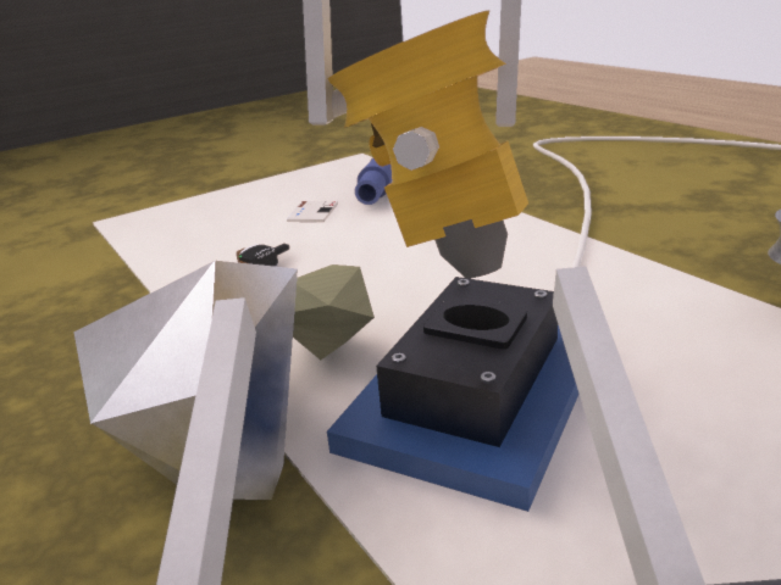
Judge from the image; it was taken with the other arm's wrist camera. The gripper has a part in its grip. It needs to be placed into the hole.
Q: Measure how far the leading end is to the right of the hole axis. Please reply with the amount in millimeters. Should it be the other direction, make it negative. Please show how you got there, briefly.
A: Leading end at [483, 272], hole at [475, 317]
Gap along the axis ≈ 20.4 mm
Pushed straight in, it lands at [483, 326]
Its miss has a component of 8.1 px to the right
Scale that way ≈ 2.96 px/mm
Offset = 8.1 / 2.96 = 2.7 mm
So: 2.7

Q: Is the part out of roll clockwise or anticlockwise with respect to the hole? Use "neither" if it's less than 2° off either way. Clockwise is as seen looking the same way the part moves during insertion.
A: Anticlockwise

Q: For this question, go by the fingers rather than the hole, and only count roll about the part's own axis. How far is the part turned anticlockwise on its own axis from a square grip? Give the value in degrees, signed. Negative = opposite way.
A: -14

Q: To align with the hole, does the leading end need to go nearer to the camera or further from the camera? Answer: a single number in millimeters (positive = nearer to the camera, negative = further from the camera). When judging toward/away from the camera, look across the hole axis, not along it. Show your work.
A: Leading end at [483, 272], hole at [475, 317]
Gap along the axis ≈ 20.4 mm
Pushed straight in, it lands at [483, 326]
Its miss has a component of 9.4 px nearer to the camera
Scale that way ≈ 1.48 px/mm
Offset = 9.4 / 1.48 = 6.4 mm
So: -6.4

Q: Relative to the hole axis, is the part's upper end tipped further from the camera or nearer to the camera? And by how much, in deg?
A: 12° further

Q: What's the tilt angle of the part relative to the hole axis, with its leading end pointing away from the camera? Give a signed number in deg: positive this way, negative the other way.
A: -12

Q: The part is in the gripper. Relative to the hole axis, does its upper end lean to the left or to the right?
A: Left

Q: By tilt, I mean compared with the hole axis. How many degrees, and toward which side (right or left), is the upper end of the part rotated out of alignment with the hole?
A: 18° to the left

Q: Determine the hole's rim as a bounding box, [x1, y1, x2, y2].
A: [443, 304, 509, 330]

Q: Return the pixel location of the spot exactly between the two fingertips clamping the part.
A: [411, 124]

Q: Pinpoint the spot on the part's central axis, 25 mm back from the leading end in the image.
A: [457, 199]

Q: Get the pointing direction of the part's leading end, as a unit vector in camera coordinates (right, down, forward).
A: [0.35, 0.91, 0.22]

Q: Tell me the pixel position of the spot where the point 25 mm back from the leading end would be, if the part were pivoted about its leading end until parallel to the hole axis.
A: [482, 198]
